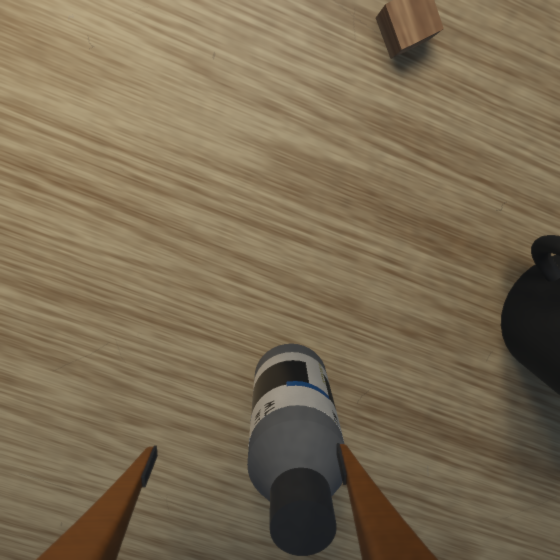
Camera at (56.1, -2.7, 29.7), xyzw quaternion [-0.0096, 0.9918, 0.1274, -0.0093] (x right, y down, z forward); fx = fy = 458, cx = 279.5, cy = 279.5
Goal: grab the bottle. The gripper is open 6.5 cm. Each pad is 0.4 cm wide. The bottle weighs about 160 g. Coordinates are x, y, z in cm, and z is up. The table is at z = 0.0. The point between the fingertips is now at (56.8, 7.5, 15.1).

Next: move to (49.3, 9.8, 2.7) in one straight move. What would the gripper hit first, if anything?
The bottle

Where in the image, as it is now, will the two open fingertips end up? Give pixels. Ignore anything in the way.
(324, 364) and (425, 363)

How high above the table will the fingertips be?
2.7 cm

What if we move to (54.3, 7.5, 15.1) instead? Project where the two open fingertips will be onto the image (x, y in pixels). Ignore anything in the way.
(227, 451) and (405, 448)

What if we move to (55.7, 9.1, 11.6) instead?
(202, 434) and (348, 432)
